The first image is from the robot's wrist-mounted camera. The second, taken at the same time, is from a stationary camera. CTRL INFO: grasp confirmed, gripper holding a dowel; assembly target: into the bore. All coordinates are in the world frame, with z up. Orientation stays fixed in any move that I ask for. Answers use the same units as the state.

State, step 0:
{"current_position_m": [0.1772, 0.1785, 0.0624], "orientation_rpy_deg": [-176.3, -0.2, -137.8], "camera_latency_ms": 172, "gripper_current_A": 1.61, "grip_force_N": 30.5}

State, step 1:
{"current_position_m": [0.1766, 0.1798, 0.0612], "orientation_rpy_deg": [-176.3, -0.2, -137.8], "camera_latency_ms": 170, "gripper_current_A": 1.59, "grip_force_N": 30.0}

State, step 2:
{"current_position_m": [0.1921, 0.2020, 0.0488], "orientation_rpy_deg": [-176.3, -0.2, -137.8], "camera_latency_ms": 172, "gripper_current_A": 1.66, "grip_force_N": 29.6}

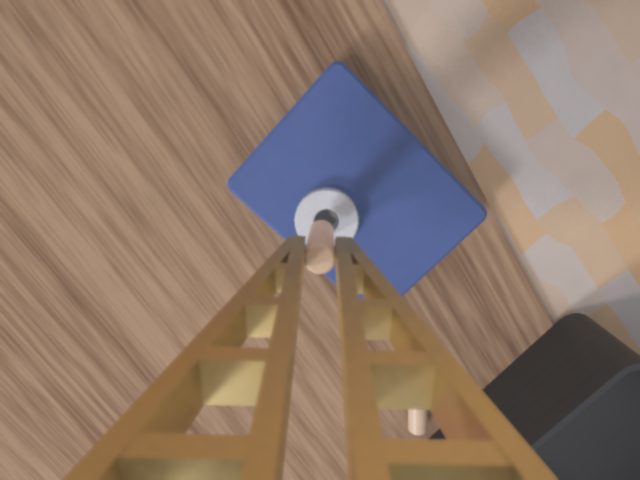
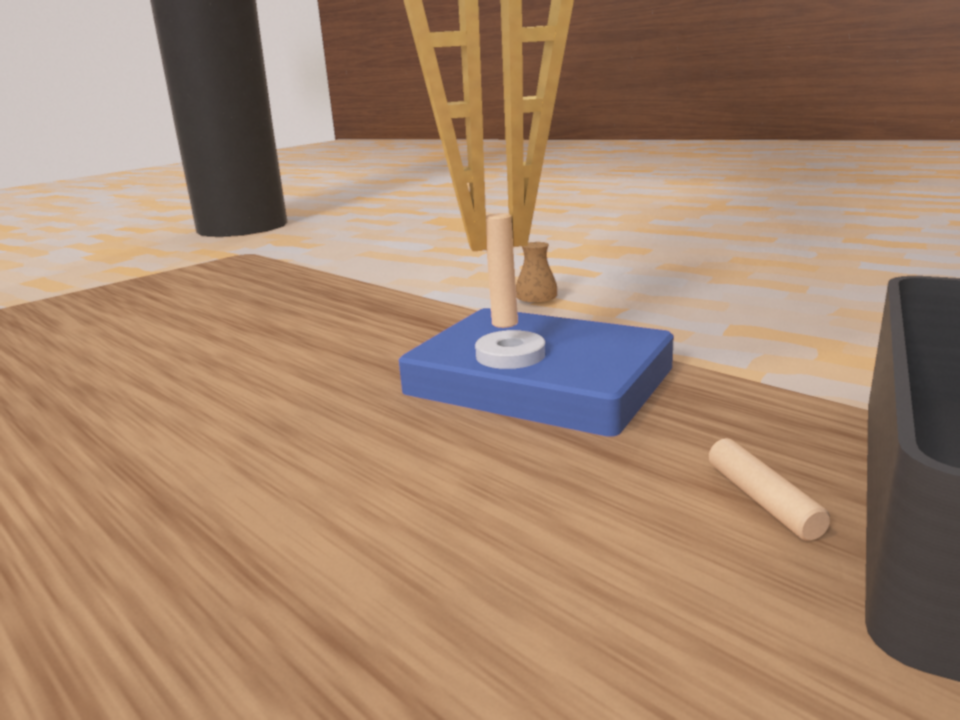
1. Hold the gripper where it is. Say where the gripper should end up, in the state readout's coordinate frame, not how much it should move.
[0.1921, 0.2020, 0.0488]
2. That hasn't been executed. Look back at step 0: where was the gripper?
[0.1772, 0.1785, 0.0624]
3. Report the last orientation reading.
[-176.3, -0.2, -137.8]
